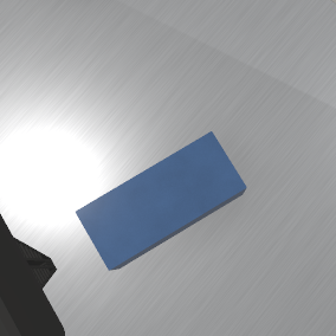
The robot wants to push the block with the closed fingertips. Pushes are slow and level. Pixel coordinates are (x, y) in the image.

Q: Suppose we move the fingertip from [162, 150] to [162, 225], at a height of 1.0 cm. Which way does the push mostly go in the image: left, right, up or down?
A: down

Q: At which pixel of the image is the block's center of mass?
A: [163, 202]

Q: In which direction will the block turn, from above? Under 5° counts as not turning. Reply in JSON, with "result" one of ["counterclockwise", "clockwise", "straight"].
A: {"result": "straight"}
